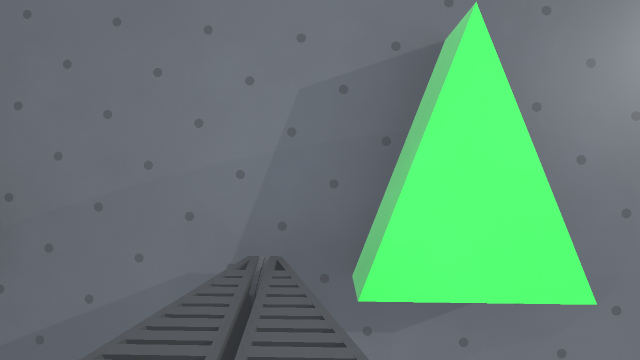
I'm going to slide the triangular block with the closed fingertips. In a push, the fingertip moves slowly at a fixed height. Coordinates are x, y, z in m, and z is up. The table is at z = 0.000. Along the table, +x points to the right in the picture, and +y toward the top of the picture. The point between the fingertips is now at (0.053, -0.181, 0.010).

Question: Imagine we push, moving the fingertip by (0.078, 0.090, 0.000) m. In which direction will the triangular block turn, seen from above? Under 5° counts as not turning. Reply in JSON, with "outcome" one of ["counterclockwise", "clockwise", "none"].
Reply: {"outcome": "clockwise"}

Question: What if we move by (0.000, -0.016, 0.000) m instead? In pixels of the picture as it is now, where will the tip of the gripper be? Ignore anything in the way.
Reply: (266, 311)
